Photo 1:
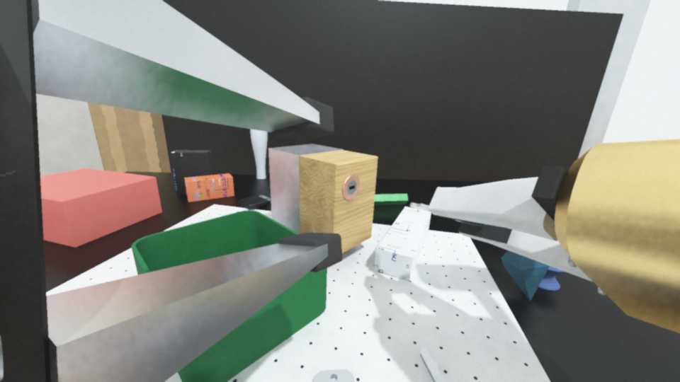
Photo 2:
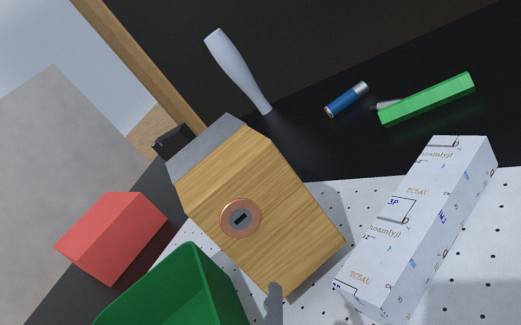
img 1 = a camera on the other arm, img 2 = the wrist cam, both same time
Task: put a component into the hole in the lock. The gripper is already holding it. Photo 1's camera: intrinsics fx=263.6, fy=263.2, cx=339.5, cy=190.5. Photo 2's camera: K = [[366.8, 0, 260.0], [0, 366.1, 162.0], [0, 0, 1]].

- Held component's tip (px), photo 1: (411, 204)
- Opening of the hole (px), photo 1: (351, 187)
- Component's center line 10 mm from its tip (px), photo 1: (421, 206)
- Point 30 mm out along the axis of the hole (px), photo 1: (380, 196)
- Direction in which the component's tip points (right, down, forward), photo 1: [-0.48, -0.08, 0.87]
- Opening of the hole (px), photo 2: (240, 219)
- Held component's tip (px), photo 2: (273, 284)
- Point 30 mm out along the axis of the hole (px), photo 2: (258, 245)
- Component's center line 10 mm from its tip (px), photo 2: (272, 301)
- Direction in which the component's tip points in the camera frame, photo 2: [0.04, -0.30, 0.95]
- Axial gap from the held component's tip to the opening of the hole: 58.8 mm
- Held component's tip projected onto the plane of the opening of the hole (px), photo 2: (233, 221)
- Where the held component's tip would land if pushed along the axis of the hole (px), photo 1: (349, 186)
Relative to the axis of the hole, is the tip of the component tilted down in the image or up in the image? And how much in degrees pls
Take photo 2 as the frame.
1 degree up
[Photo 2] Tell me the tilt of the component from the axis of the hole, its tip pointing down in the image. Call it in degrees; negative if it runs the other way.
-1
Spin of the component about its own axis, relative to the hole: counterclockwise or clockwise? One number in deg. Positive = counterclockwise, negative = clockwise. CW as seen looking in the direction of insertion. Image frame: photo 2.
-37
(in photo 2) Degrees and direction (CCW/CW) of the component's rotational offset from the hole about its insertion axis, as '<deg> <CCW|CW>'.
37 CW
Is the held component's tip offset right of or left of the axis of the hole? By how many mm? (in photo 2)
4.1 mm left
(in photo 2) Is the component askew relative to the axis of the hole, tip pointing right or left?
Right
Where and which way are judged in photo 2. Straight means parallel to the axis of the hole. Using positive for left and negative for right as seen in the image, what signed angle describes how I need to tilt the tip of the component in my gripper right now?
22°
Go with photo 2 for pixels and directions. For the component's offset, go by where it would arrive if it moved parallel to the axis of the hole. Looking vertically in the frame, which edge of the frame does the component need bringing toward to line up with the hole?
The top edge
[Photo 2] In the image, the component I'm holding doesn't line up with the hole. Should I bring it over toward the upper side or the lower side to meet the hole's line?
upper
